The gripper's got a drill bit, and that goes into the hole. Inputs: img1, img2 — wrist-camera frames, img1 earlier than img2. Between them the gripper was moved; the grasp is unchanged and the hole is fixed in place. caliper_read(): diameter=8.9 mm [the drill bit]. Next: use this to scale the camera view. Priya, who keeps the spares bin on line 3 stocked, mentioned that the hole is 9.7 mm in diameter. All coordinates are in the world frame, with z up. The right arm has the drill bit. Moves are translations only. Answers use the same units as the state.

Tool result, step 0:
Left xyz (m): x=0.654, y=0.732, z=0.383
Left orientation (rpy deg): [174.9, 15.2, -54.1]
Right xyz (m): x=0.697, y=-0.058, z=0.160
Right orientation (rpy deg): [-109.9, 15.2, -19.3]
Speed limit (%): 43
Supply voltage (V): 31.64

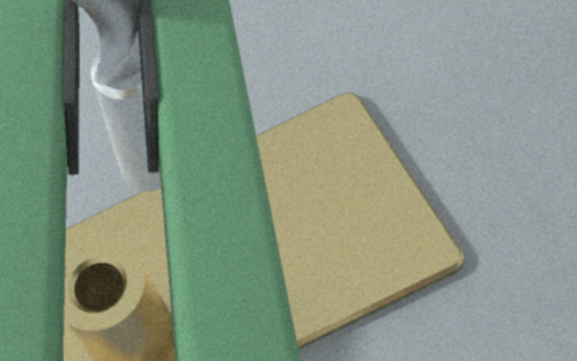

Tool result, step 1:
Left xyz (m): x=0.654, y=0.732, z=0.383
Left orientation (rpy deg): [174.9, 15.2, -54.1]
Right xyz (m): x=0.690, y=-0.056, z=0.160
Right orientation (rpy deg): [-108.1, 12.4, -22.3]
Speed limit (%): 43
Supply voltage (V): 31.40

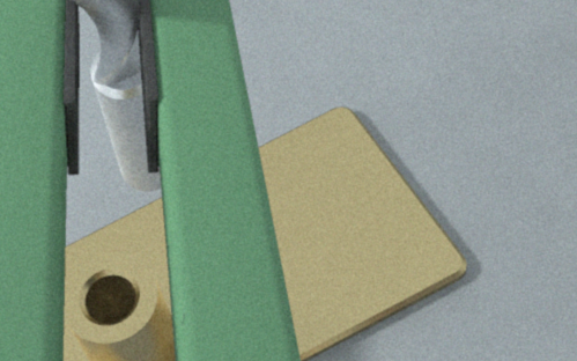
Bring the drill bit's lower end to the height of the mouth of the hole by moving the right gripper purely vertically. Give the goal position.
x=0.690, y=-0.056, z=0.119
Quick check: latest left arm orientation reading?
[174.9, 15.2, -54.1]
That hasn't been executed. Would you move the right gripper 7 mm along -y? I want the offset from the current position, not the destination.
x=0.000, y=-0.007, z=0.000
